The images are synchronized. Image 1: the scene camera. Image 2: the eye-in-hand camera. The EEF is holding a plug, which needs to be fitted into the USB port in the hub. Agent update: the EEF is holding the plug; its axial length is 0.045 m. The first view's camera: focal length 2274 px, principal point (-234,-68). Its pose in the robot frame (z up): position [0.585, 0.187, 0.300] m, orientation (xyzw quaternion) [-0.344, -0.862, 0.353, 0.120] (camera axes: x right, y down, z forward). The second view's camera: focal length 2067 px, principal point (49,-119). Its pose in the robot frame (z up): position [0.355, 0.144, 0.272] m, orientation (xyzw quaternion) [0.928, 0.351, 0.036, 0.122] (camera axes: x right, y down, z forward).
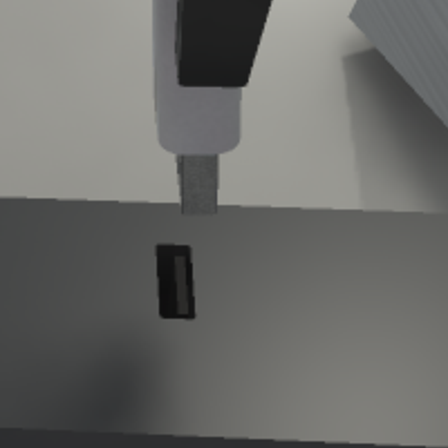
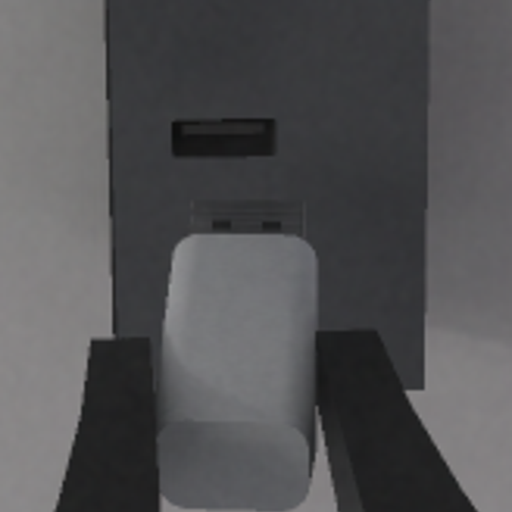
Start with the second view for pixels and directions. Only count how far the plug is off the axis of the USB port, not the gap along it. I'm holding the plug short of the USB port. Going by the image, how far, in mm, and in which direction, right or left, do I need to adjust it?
1 mm, left

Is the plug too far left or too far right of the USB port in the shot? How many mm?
Right, 1 mm

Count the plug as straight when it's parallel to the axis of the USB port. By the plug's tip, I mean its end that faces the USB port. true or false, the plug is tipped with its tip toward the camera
true

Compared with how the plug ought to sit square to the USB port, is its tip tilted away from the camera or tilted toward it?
Toward it

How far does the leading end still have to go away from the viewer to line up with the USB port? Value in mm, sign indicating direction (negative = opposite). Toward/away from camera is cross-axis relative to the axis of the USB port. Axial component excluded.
0

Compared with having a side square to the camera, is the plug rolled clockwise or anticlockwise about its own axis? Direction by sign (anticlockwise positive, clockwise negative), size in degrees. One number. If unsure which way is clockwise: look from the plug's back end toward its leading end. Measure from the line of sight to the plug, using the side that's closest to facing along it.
5

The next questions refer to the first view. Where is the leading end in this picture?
(196,181)

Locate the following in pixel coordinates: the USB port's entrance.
(175,281)

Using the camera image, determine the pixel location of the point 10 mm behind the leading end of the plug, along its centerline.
(196,127)

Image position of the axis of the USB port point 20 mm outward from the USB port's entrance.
(189,192)

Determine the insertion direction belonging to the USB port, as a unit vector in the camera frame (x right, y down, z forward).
[0.04, 0.69, 0.72]

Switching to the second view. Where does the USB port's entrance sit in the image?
(223,138)

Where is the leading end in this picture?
(248,217)

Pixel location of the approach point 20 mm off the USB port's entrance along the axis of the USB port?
(235,206)

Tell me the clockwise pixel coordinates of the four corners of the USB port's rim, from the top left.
(171,120), (275,118), (275,156), (172,158)

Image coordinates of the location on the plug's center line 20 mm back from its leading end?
(242,316)

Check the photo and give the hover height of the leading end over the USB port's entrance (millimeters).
24

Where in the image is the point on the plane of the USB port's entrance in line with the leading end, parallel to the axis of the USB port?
(234,135)

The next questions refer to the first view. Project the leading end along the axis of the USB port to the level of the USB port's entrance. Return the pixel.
(178,288)
